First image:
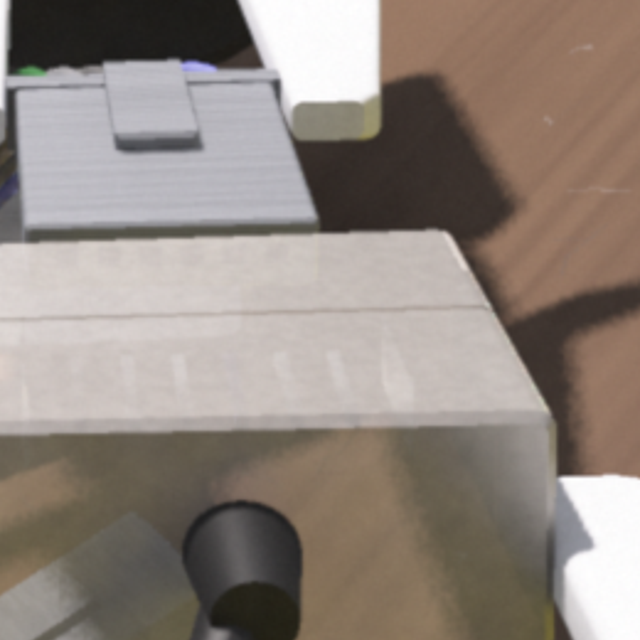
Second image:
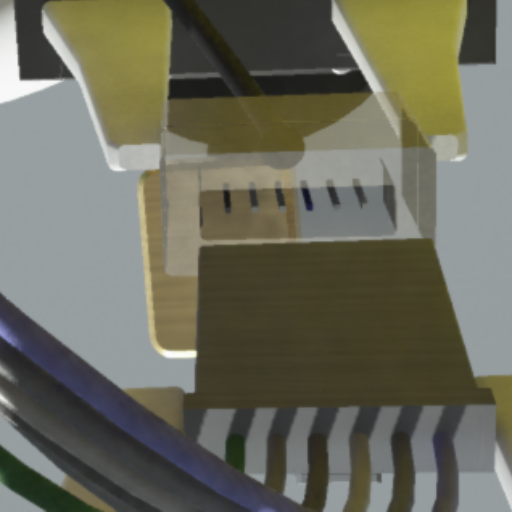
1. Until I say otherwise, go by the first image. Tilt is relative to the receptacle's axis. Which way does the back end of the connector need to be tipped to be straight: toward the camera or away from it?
The back end needs to be tipped away from the camera.

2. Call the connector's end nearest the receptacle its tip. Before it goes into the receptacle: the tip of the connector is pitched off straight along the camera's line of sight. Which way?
Away from the lens

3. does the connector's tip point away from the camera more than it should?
yes

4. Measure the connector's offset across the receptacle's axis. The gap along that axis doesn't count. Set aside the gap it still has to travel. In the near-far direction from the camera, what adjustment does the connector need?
Move it nearer the camera.

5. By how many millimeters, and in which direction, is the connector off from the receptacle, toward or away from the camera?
3.4 mm away from the camera

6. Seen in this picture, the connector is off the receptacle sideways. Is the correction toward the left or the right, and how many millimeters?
Toward the right, 0.8 mm

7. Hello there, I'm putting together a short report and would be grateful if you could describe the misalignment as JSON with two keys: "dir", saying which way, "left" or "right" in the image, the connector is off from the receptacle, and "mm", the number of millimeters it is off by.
{"dir": "left", "mm": 0.8}
